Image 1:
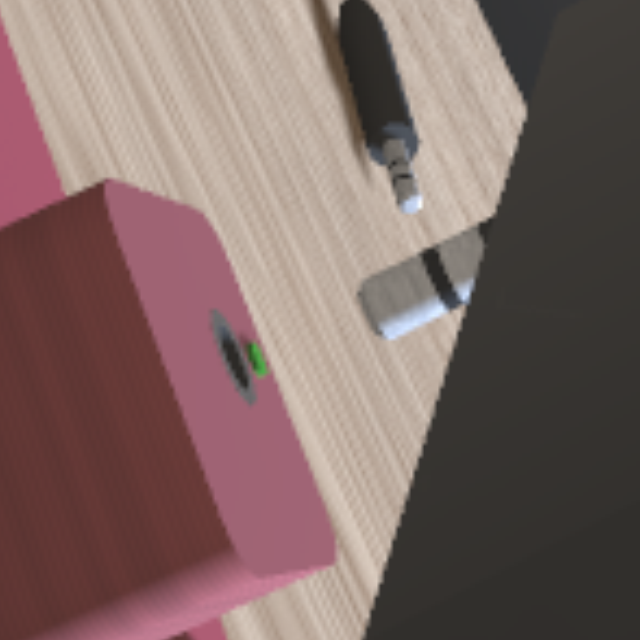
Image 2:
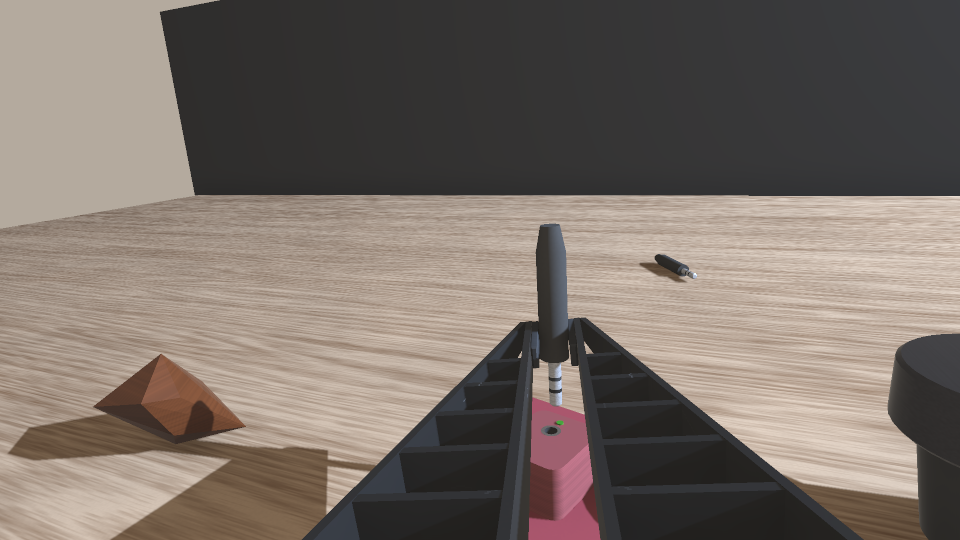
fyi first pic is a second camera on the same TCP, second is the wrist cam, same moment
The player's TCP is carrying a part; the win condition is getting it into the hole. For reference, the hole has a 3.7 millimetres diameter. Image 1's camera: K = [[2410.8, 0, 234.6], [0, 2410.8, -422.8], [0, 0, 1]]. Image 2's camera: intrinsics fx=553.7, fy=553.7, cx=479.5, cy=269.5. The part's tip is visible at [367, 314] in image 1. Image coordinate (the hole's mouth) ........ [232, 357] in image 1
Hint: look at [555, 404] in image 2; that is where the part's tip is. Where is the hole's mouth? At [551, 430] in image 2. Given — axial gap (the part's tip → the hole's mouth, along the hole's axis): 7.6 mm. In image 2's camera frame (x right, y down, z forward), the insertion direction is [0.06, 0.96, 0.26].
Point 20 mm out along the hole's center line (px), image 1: [560, 207]
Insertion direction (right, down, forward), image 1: [-0.90, 0.44, 0.08]
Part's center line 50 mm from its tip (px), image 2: [549, 226]
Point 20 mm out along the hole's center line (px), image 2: [549, 365]
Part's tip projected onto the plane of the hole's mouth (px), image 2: [556, 428]
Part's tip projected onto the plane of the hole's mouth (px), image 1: [245, 370]
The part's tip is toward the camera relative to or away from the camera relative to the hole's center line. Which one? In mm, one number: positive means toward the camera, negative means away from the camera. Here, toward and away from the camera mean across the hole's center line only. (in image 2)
-1.1
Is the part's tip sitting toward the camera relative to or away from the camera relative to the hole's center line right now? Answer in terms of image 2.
Away
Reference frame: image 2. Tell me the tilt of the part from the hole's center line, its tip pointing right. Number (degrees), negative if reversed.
0.5
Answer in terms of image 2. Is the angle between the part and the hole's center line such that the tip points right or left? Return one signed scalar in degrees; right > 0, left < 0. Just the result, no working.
0.5
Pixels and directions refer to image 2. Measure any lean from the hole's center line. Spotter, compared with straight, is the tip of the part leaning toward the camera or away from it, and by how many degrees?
Toward the camera, 1.8°
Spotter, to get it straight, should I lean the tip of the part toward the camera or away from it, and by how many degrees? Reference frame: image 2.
Away from the camera, 1.8°
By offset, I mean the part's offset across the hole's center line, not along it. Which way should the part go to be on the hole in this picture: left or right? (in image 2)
left
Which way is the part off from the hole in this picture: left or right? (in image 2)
right
